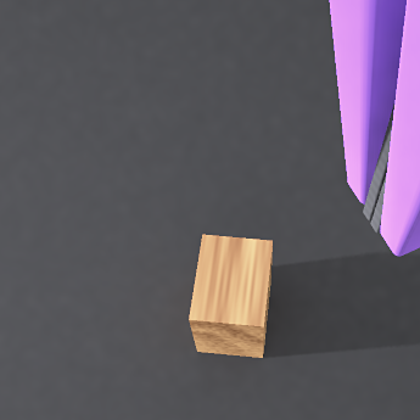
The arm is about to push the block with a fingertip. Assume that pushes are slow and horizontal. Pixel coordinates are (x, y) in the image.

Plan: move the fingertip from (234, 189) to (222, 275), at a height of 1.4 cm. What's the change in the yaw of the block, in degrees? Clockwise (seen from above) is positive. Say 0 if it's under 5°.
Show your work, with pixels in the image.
In the image, it goes mostly down.
The center of mass is at (233, 298).
The push's line passes left of the center of mass.
Pushing down, left of the center of mass, turns it counterclockwise.
Answer: -25
